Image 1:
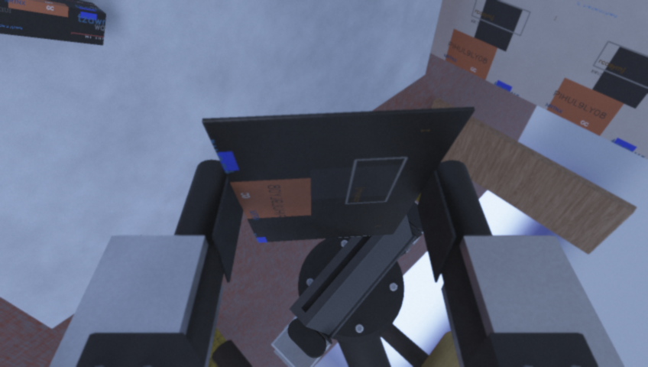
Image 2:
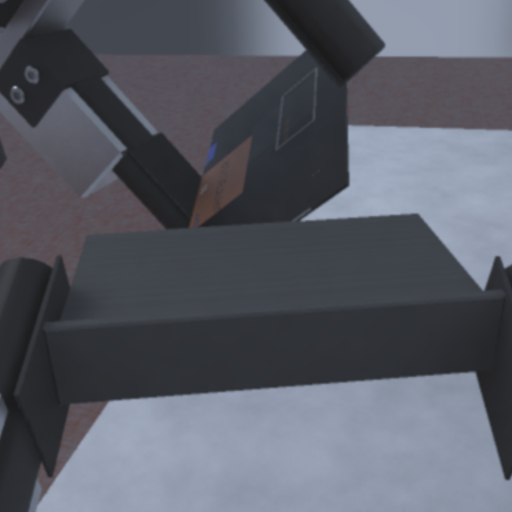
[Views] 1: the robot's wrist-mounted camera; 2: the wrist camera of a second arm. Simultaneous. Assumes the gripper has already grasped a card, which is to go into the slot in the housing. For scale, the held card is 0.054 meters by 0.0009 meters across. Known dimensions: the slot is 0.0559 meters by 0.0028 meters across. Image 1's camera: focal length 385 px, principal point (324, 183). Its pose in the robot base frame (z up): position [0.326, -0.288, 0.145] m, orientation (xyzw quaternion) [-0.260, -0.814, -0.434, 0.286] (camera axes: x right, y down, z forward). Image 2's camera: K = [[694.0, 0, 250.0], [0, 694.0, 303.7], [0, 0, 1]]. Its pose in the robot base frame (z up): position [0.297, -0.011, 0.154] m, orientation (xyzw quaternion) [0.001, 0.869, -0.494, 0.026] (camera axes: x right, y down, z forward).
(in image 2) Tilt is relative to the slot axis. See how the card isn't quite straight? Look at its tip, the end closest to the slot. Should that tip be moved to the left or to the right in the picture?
Right
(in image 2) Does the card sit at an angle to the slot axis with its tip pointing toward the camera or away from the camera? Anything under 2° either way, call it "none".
away
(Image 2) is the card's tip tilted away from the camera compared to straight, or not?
yes
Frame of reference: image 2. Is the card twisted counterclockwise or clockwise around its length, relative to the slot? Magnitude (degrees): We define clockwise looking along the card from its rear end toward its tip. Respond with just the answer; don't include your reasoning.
42° clockwise
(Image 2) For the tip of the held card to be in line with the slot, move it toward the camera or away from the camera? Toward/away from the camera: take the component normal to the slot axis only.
toward
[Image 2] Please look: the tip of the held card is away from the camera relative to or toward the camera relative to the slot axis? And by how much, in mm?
7.4 mm away
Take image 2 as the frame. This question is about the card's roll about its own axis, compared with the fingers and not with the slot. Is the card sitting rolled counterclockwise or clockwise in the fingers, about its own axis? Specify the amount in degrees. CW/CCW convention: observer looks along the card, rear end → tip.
4° counterclockwise
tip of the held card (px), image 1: (326, 237)
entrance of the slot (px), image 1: (348, 258)
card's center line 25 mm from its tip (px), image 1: (328, 216)
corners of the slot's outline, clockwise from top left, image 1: (387, 207), (393, 211), (305, 312), (301, 308)
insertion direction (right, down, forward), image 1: [0.28, 0.43, 0.86]
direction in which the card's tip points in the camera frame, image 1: [-0.03, 0.41, 0.91]
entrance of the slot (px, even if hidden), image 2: (255, 248)
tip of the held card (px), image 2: (250, 254)
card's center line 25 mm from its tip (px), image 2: (259, 189)
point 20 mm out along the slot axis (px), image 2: (247, 212)
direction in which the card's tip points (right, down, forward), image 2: [-0.09, 0.68, -0.73]
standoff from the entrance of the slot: 14.4 mm
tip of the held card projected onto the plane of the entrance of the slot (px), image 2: (256, 283)
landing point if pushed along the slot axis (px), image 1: (335, 248)
